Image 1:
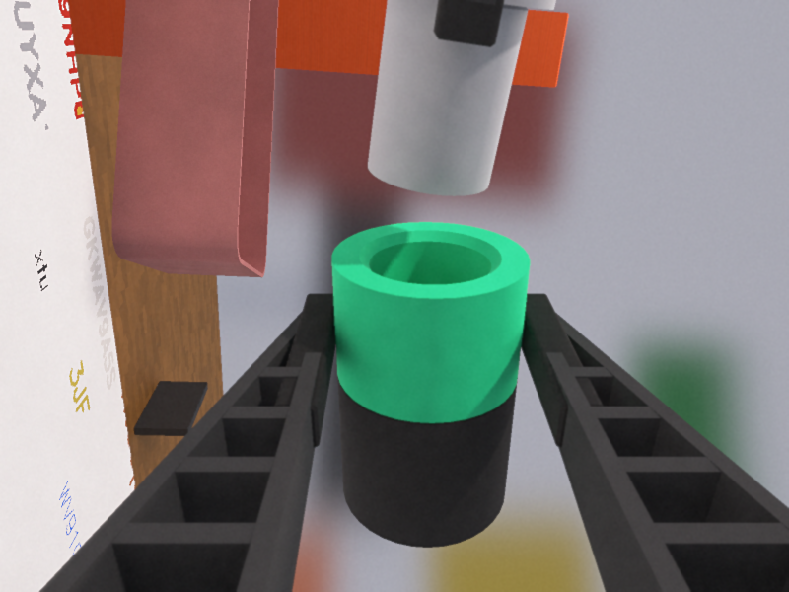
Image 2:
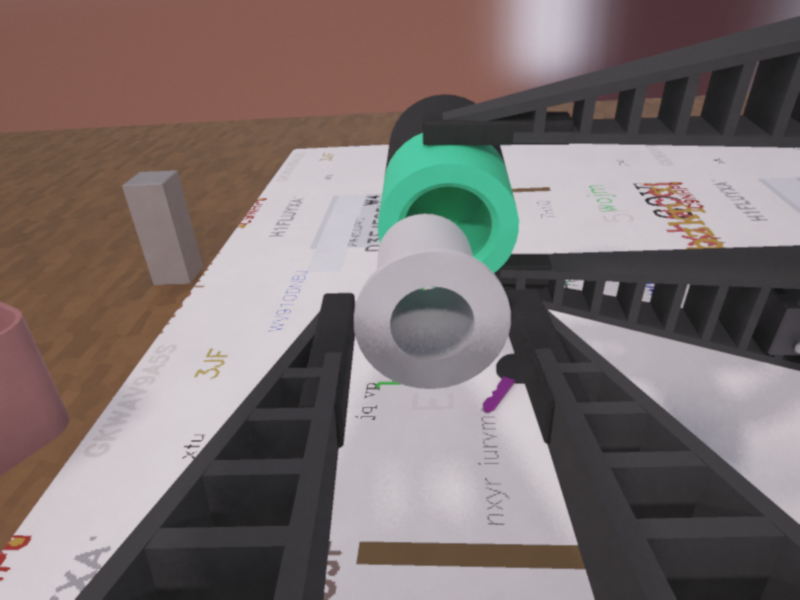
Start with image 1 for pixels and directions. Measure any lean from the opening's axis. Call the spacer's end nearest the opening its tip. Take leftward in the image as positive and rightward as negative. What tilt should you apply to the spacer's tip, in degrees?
-8°
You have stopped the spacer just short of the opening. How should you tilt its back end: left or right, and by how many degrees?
Left, 8°
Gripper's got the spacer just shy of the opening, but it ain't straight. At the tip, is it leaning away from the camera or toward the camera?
Away
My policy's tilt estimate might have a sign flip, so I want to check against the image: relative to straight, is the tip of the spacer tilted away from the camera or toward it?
The tip is tilted away from the camera.
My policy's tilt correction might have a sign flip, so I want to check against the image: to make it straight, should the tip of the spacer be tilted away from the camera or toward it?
The tip should be tilted toward the camera.
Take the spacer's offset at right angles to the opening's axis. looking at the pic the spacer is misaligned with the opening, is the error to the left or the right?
to the left
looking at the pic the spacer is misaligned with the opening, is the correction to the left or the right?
to the right
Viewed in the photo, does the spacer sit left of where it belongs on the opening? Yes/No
Yes
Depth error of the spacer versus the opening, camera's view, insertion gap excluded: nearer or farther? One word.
farther
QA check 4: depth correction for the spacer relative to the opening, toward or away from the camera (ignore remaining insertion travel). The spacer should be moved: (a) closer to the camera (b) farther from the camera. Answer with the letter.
a
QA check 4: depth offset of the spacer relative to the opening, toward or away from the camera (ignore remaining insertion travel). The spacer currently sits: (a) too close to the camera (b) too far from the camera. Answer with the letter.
b
